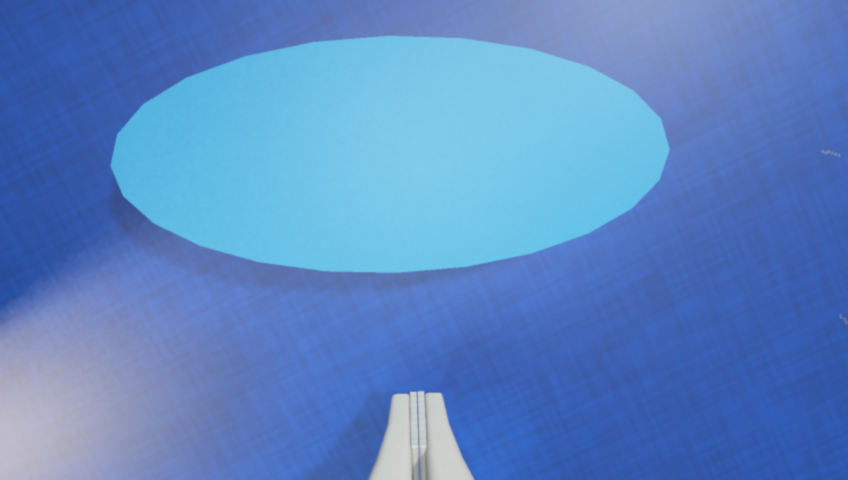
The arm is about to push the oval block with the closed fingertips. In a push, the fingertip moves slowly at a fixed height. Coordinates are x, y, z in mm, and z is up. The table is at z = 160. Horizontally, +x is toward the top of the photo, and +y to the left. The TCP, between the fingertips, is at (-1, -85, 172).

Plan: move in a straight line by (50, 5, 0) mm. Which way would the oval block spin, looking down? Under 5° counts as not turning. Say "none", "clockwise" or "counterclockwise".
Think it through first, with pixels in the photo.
The push goes from (417, 408) to (395, 192).
In the photo, it goes mostly up.
The center of mass is at (394, 156).
The push's line passes through the center of mass.
Pushing up, through the center of mass, slides it with almost no turn.
Answer: none

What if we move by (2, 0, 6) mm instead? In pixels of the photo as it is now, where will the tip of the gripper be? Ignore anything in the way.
(417, 409)
